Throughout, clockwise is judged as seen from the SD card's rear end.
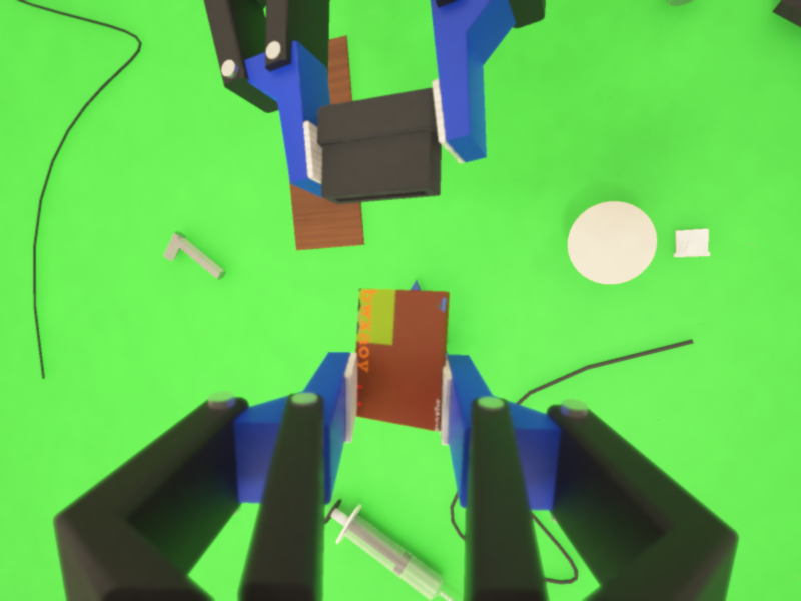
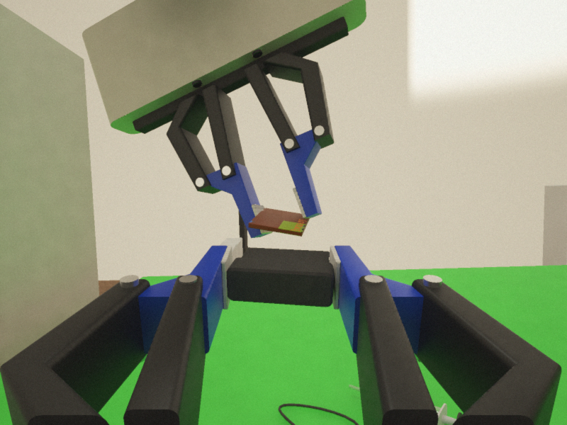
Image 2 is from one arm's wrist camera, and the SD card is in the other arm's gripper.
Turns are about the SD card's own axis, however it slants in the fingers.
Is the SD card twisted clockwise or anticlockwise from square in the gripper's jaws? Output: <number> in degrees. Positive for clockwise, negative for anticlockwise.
-30

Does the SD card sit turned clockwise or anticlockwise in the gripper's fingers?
anticlockwise

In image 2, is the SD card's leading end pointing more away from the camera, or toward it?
toward
